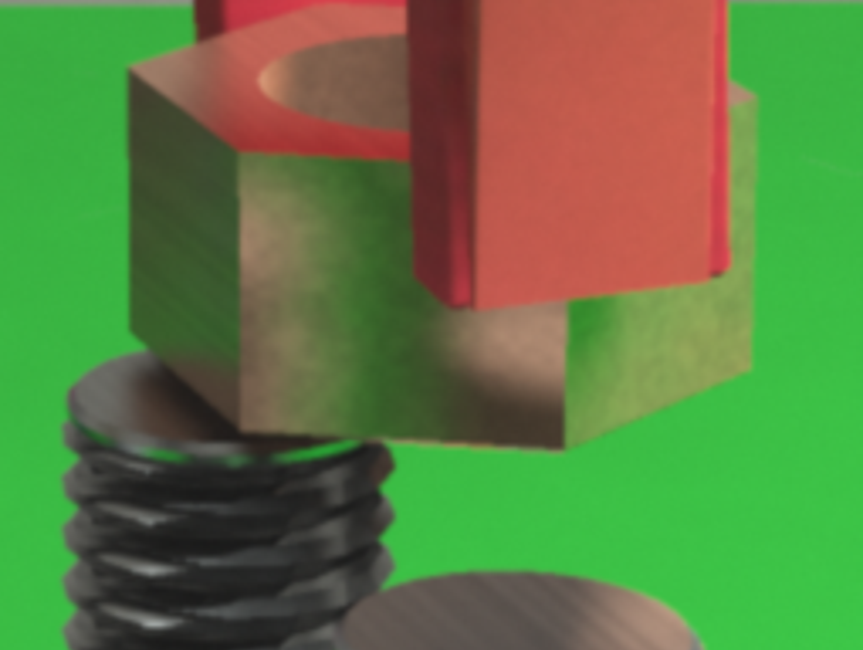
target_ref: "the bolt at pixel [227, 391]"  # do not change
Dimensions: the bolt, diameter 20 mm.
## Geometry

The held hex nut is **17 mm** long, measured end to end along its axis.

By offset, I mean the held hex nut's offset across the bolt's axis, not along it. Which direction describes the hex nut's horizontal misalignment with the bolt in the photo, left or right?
Right
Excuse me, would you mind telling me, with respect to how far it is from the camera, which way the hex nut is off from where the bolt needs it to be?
Too far from the camera
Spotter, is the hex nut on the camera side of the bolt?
No
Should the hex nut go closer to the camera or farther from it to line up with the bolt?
Closer
